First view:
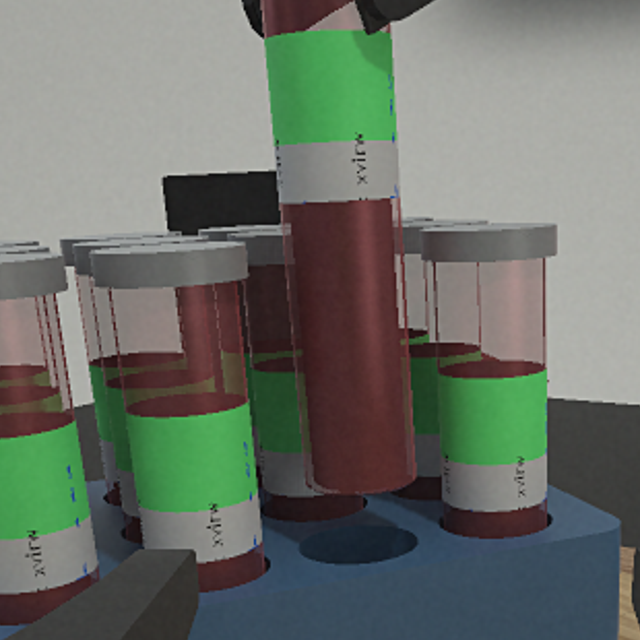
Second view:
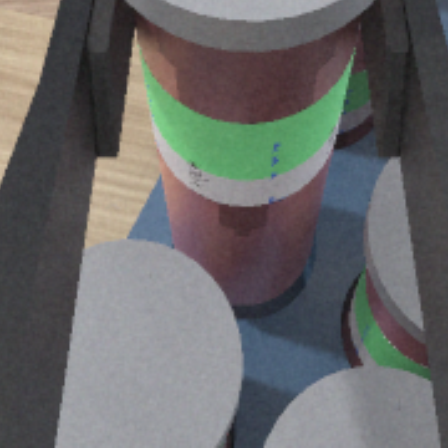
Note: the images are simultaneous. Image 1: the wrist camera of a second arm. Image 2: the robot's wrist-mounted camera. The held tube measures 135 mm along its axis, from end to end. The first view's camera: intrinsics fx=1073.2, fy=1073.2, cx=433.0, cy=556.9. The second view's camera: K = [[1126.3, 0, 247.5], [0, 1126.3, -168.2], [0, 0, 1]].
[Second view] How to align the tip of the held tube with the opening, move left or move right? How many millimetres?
Right, 0.4 mm
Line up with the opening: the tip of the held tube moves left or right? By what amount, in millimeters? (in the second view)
Right, 0.4 mm
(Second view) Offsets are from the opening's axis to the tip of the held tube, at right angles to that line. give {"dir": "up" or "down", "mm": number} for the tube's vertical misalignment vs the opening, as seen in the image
{"dir": "down", "mm": 2.0}
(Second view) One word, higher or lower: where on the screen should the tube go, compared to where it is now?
higher
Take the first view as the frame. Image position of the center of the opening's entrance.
[358, 543]
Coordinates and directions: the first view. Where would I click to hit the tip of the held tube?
[361, 482]
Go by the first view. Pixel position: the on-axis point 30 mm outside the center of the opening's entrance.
[350, 427]
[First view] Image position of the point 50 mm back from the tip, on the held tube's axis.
[345, 276]
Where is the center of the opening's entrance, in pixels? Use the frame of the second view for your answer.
[244, 242]
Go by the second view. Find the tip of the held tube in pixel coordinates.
[242, 232]
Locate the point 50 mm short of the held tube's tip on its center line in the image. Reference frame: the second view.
[244, 149]
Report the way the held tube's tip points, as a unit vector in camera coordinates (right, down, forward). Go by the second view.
[-0.01, 0.56, 0.83]
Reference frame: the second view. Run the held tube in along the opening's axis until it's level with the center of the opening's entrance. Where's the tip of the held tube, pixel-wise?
[242, 252]
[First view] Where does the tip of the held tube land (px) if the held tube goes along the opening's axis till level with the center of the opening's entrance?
[365, 542]
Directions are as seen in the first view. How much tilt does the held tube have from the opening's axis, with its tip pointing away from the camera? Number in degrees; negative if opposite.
0.0
